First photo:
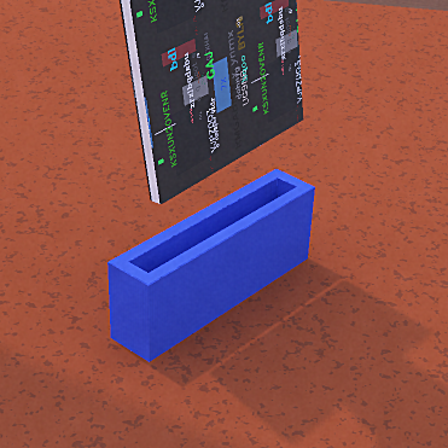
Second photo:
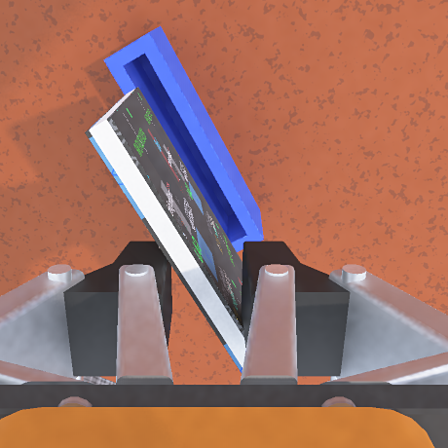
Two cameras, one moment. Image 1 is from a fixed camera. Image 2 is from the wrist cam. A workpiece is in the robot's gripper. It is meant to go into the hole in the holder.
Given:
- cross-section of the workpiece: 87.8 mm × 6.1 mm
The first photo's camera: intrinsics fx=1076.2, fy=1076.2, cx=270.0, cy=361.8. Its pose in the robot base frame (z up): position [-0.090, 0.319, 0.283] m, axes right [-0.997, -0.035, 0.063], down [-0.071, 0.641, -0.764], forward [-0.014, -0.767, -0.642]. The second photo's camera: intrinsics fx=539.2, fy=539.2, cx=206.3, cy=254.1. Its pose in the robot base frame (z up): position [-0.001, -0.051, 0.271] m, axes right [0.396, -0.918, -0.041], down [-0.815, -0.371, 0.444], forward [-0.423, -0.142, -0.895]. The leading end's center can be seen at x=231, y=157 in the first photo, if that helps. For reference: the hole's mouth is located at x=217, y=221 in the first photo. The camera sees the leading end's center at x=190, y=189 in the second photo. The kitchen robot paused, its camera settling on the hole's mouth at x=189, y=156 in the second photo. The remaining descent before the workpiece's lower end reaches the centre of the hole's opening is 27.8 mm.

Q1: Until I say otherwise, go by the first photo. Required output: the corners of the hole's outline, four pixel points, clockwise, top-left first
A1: x=128, y=261, x=278, y=177, x=296, y=186, x=148, y=272
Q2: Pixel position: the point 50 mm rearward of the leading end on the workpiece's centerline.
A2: x=218, y=36
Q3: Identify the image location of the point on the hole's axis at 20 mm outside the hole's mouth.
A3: x=219, y=179
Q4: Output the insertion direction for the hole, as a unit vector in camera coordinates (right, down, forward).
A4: [-0.06, 0.76, 0.64]
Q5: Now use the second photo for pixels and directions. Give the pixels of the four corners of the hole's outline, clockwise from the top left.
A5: x=122, y=66, x=144, y=53, x=247, y=235, x=227, y=244
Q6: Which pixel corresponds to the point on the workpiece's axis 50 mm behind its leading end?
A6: x=196, y=227
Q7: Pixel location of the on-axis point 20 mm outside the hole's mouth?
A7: x=185, y=170
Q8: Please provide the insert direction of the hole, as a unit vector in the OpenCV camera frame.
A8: [0.04, -0.44, 0.90]
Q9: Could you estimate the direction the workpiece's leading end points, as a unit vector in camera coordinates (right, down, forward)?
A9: [-0.07, -0.35, 0.93]
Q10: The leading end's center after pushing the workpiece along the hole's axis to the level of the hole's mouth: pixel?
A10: x=194, y=168
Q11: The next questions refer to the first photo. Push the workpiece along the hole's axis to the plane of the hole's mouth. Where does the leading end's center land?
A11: x=228, y=216
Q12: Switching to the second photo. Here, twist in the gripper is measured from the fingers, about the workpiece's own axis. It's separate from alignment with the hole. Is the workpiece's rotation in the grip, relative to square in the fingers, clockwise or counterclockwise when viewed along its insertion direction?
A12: Counterclockwise
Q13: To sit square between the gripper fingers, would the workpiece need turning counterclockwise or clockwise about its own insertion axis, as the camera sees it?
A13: Clockwise
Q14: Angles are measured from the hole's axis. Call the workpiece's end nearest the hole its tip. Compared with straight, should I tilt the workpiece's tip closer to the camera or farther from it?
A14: Closer to the camera.
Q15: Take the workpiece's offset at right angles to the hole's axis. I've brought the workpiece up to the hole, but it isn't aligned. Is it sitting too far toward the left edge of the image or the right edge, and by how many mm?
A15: The right edge, 4 mm
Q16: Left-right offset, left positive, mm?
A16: -4 mm
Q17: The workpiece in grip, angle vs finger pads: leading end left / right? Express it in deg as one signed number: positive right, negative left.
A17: -4
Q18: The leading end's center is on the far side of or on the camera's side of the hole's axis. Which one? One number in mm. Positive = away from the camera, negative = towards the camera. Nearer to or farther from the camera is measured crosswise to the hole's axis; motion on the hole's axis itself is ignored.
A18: 5
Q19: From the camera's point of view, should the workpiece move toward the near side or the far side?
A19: Toward the near side.
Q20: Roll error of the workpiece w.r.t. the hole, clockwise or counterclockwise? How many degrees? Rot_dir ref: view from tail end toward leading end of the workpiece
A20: Counterclockwise, 1°
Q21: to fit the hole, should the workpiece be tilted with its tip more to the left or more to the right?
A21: right
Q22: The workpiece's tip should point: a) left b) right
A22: b
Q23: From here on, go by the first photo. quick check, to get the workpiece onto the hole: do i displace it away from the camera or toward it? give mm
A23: toward the camera, 4 mm
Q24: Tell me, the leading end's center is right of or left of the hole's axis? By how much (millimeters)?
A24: Right, 4 mm
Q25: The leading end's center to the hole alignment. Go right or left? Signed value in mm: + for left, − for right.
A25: 4
